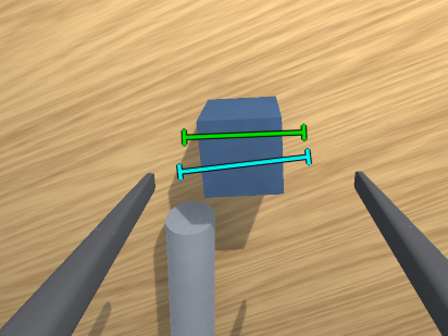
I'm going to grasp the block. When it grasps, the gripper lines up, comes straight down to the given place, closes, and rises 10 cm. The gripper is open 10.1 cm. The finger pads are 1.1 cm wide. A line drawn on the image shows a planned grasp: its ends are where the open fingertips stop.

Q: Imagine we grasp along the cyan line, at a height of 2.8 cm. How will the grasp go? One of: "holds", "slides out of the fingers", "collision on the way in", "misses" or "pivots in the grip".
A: holds
